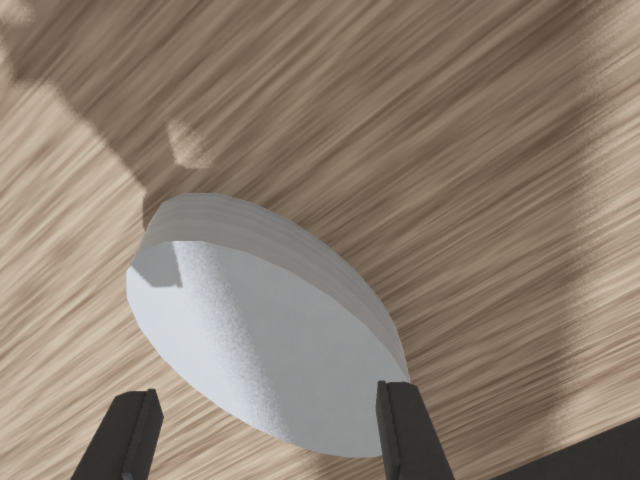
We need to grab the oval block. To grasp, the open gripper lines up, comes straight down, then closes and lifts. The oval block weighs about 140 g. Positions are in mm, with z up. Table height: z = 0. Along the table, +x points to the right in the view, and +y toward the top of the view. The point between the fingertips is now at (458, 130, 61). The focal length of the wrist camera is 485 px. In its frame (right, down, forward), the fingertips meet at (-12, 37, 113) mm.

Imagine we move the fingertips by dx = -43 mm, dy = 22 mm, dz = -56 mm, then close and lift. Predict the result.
A finger hits the oval block on the way in.
